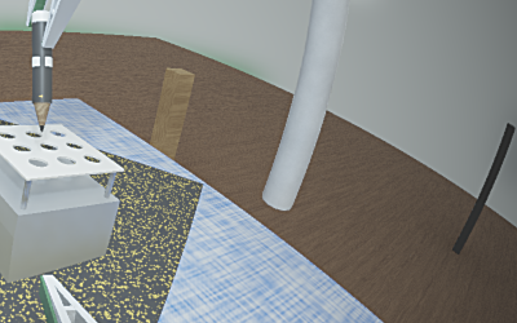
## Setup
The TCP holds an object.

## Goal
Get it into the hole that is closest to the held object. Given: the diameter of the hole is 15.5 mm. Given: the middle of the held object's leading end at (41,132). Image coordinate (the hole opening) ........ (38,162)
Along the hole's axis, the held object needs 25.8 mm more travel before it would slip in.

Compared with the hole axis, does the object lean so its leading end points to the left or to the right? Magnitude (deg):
10.9 deg right

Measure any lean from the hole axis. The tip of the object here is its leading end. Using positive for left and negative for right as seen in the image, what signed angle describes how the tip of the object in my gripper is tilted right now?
-10.9°

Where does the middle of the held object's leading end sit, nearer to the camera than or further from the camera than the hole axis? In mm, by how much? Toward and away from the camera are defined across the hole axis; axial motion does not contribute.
Hard to tell from this view: probably between 9.0 mm nearer and 2.0 mm further. I'd look again from closer, or from another side.

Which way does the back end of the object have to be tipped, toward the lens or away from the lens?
Toward the lens

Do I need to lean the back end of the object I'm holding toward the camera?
Yes.

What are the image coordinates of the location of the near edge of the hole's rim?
(37,166)

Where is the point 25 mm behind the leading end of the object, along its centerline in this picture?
(42,97)

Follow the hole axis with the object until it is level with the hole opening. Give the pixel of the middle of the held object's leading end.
(35,164)

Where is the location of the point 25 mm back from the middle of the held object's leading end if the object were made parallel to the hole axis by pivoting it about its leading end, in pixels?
(48,99)
